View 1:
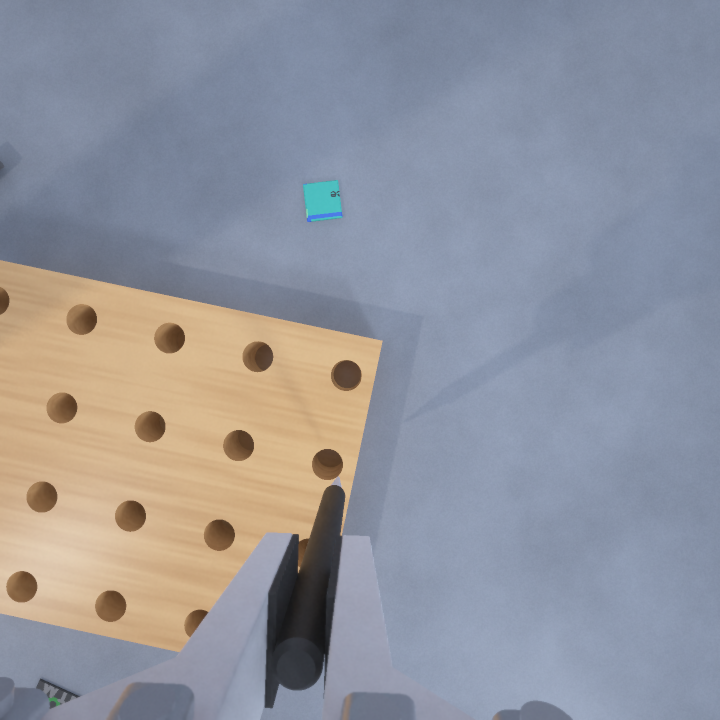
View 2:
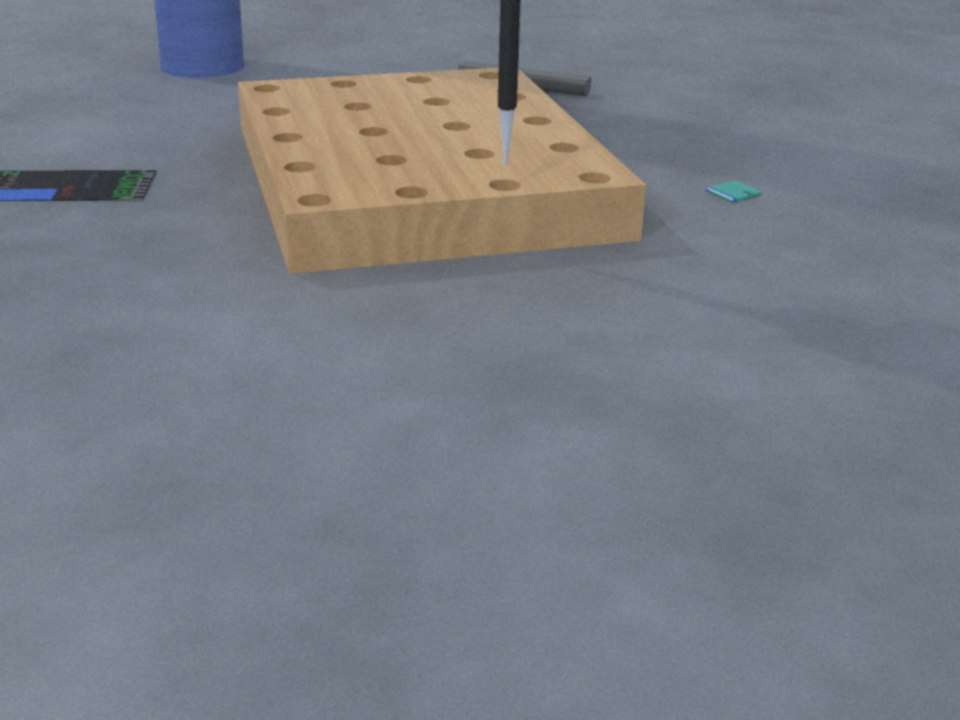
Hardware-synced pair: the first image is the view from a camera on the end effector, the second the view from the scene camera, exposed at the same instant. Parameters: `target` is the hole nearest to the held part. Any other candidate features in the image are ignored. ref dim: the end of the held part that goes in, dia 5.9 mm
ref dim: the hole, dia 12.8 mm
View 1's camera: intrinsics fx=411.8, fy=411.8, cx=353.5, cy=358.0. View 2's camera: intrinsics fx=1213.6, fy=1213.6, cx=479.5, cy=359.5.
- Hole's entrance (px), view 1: (327, 464)
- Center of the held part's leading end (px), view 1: (338, 478)
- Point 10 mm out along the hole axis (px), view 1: (325, 470)
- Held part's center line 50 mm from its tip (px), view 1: (327, 527)
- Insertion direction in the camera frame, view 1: [0.00, 0.02, 1.00]
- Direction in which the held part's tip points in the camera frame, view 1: [0.02, 0.03, 1.00]
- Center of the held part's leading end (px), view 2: (505, 164)
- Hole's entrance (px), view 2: (504, 185)
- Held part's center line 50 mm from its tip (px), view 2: (509, 32)
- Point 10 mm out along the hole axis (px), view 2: (505, 160)
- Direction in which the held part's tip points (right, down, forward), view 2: [-0.02, 0.88, 0.47]
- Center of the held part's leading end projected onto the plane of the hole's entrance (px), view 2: (504, 190)
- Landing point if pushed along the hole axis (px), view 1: (339, 471)

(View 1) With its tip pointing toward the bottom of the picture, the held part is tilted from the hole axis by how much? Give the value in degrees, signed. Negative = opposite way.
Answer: 0

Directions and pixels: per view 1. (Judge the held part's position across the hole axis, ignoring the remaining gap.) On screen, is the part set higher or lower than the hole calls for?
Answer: lower

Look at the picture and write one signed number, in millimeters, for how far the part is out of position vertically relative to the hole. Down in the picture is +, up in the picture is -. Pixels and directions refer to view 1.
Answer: +2.7 mm

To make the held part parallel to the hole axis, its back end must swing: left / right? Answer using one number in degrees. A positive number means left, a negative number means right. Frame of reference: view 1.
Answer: -1

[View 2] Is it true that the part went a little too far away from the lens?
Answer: No

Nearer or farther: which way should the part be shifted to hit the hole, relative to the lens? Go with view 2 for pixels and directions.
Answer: Farther

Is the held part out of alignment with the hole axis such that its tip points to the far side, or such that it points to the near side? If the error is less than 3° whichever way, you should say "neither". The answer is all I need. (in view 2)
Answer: neither
